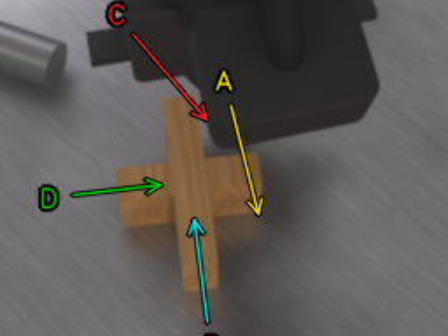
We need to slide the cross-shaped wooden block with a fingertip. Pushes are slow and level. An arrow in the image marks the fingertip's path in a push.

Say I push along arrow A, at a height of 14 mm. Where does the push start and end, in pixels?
From (230, 105) to (258, 213)

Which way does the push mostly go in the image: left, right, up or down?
down

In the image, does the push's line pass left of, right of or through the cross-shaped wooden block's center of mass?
Right of it

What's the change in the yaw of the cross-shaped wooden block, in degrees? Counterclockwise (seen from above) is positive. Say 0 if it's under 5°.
-37
